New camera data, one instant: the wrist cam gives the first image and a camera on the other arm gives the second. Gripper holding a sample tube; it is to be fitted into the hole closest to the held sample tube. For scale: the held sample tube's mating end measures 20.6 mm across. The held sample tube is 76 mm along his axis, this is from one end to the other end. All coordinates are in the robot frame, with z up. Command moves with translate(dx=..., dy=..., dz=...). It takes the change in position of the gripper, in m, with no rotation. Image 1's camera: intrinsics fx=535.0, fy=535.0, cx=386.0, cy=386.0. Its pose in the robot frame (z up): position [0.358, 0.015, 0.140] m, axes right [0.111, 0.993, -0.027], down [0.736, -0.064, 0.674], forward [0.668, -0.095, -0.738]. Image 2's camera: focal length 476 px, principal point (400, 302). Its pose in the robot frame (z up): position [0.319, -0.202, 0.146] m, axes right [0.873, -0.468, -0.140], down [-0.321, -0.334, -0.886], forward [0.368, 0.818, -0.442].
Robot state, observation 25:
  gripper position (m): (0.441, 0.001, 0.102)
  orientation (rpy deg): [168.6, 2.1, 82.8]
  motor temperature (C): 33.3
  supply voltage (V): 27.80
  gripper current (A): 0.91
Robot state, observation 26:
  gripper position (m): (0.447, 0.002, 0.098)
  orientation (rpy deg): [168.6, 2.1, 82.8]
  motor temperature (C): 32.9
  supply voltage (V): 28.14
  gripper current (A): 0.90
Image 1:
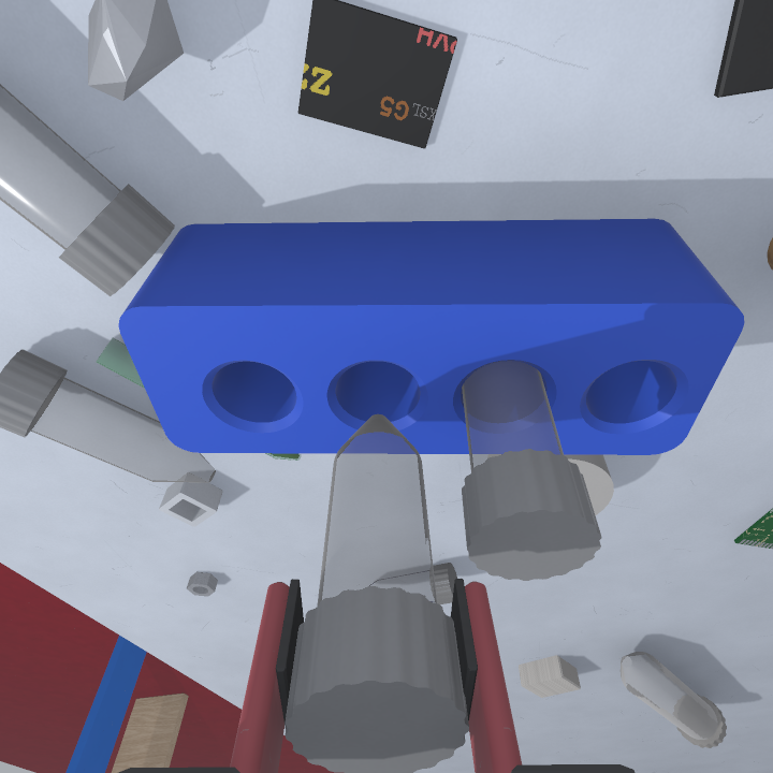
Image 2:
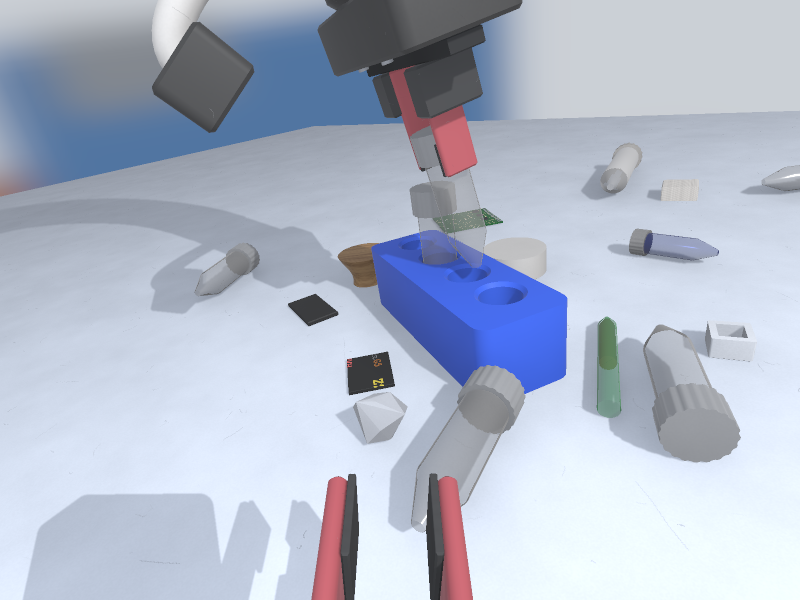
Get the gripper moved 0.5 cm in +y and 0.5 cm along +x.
translate(dx=0.005, dy=0.005, dz=0.000)

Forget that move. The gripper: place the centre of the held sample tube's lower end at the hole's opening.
translate(dx=-0.006, dy=0.001, dz=-0.002)

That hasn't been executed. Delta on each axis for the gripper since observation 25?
(0.006, 0.001, -0.004)

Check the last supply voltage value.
28.14 V
